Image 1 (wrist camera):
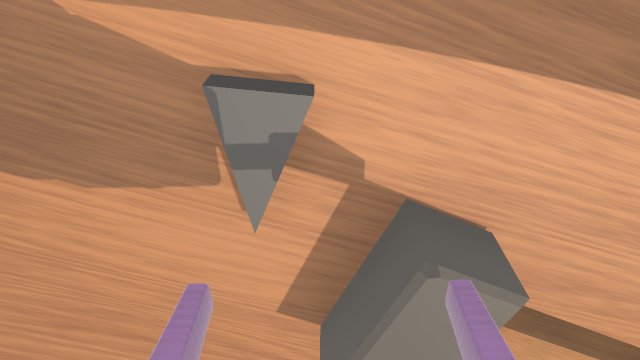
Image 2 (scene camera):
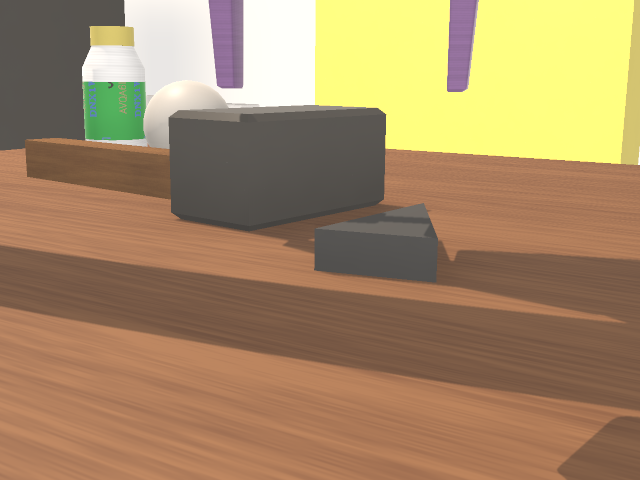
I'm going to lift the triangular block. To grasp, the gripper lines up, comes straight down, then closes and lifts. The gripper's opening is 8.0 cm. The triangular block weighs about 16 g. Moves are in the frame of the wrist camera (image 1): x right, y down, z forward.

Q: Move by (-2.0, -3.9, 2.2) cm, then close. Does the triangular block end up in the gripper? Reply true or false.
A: false

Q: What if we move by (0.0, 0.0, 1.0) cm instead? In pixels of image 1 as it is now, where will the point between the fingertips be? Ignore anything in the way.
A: (327, 284)

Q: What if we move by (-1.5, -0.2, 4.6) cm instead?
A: (292, 259)

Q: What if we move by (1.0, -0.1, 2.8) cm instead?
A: (351, 270)

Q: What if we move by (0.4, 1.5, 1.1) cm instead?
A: (338, 325)

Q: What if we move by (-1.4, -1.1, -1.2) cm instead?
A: (284, 268)
